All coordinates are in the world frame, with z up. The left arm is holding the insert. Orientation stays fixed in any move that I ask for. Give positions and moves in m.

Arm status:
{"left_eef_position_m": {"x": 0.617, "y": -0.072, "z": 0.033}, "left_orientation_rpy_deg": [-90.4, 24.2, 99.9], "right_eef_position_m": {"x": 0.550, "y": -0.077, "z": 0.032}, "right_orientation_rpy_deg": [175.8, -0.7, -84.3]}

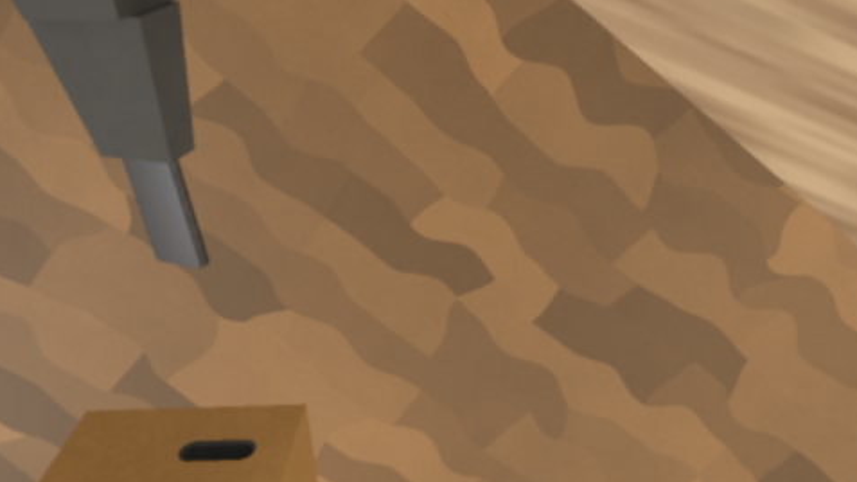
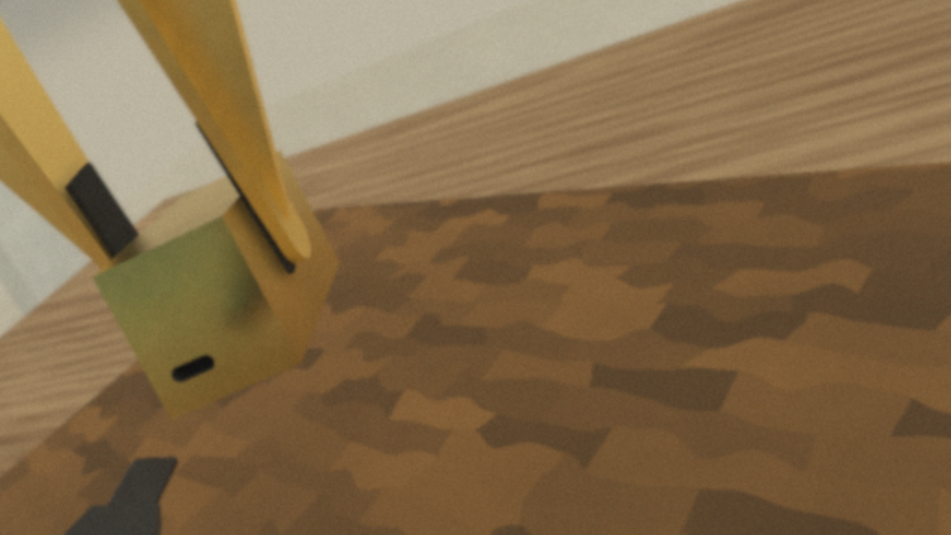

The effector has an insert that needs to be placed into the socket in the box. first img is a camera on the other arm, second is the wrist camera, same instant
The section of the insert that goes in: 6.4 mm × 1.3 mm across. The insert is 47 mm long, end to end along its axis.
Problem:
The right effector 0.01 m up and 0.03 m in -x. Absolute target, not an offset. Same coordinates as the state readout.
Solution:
{"x": 0.520, "y": -0.077, "z": 0.042}
